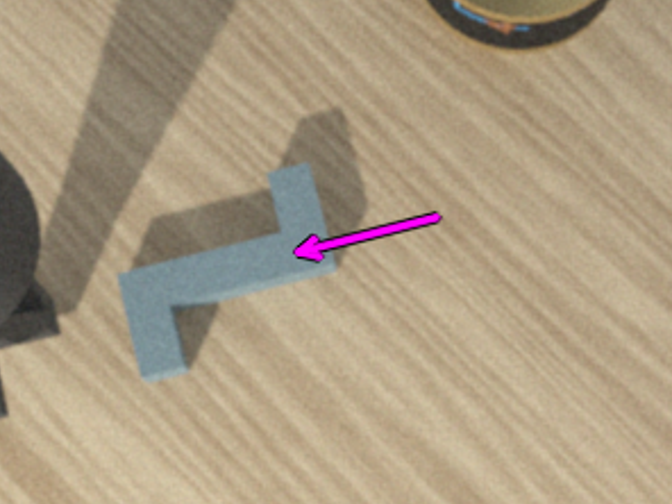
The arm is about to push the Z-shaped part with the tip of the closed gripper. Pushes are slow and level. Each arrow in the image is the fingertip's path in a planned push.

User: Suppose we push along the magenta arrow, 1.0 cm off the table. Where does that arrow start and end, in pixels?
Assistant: From (436, 217) to (299, 252)

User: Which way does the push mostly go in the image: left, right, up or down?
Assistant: left

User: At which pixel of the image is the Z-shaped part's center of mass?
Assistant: (228, 273)

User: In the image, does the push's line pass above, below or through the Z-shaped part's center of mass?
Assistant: Through it

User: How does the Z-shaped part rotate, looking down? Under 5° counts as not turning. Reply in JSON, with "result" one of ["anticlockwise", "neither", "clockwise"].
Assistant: {"result": "neither"}
